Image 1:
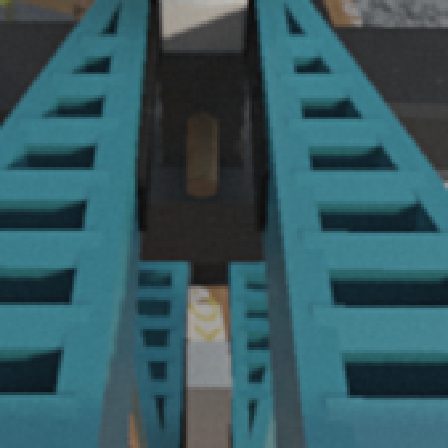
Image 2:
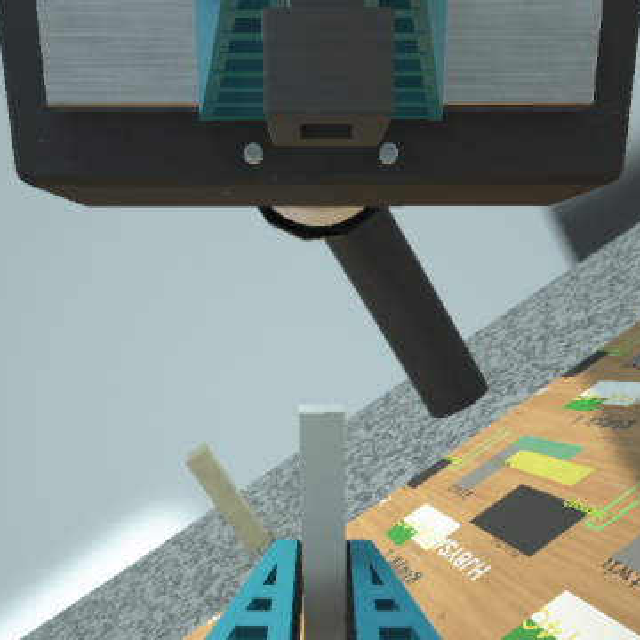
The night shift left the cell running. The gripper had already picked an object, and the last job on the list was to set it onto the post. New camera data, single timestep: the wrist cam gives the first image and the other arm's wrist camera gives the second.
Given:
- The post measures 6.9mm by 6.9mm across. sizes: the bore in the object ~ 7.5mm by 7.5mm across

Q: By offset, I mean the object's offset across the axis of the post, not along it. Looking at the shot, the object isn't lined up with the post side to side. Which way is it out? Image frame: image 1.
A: Left

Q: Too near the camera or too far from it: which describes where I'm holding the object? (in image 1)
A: Too near the camera.

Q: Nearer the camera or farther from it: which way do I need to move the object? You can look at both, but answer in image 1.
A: Farther from it.
